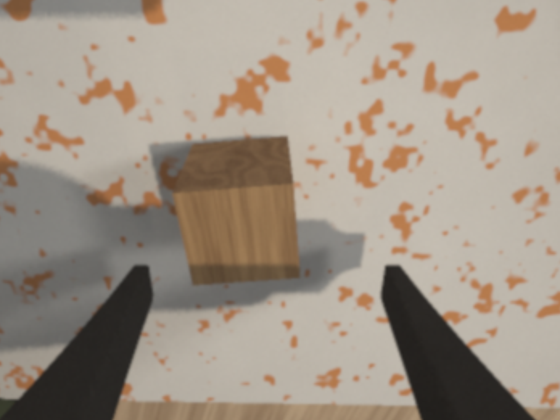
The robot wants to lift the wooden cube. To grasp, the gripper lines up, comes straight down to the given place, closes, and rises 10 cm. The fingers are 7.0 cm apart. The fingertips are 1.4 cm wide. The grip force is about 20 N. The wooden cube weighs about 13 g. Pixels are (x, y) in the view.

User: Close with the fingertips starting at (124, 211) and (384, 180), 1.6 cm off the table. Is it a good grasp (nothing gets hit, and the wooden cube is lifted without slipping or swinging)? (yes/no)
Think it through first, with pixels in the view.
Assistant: Way in: clear.
The fingers overlap it by 1.2 cm from their tips.
Width at the pads: 2.8 cm
Once gripped, the pads press on it head-on.
Weight: about 13 g
Center of mass: (242, 206), 0.4 cm horizontally from the middle of where it's gripped
The pads can hold that.
Answer: yes
